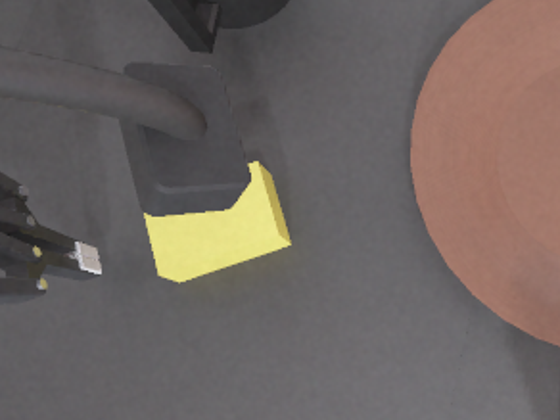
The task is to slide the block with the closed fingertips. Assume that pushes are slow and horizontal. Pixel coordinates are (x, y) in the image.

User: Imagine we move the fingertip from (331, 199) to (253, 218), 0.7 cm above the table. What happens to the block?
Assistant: It slides along with almost no turn.
